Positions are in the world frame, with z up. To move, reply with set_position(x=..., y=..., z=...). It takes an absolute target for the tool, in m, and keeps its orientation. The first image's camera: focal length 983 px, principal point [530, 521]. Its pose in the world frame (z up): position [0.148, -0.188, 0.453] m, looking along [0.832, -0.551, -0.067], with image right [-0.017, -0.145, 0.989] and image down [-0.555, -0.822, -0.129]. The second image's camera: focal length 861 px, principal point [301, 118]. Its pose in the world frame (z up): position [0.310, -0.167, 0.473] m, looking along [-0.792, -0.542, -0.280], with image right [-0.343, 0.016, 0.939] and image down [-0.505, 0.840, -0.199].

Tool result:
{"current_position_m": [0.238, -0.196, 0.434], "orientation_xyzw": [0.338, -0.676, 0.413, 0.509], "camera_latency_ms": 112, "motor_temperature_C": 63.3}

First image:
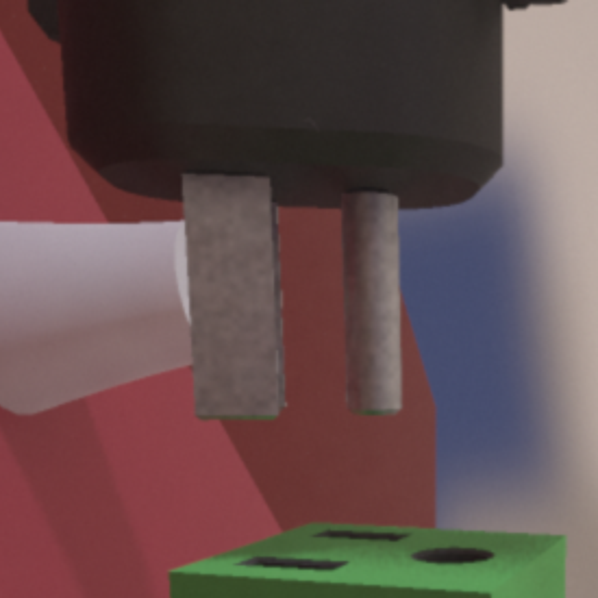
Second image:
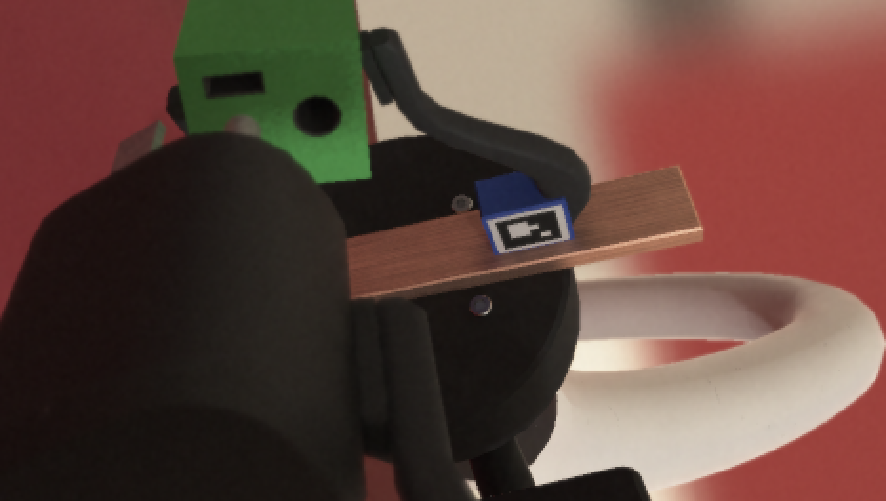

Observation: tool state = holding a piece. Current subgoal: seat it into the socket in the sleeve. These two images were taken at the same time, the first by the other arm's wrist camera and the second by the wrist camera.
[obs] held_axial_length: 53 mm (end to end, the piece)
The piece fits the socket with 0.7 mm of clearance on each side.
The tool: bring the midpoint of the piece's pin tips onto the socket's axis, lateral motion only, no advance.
set_position(x=0.233, y=-0.195, z=0.442)
